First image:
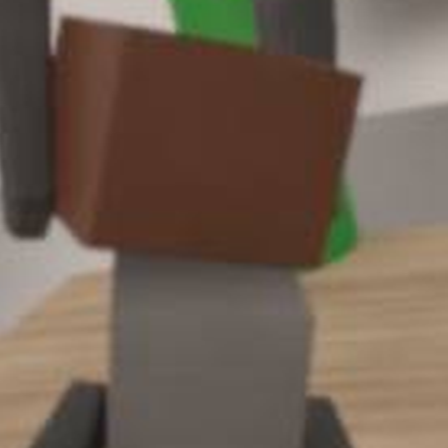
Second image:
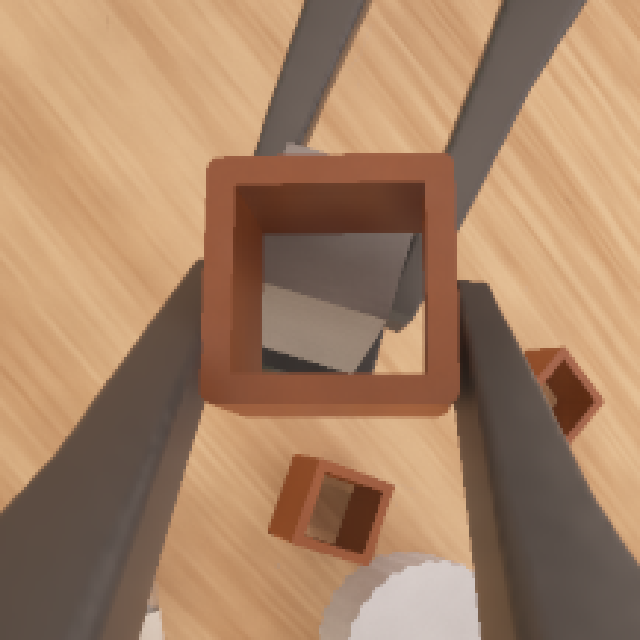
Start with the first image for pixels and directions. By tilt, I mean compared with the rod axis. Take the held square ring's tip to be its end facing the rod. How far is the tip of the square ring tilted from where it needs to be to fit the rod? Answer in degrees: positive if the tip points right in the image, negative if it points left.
-7°
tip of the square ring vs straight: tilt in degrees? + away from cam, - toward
-4°
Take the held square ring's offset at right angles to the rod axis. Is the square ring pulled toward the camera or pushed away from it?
pushed
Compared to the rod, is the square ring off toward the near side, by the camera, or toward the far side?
Toward the far side, 10.8 mm.
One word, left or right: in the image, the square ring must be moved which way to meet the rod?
right
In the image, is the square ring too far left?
Yes
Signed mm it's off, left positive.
4.6 mm
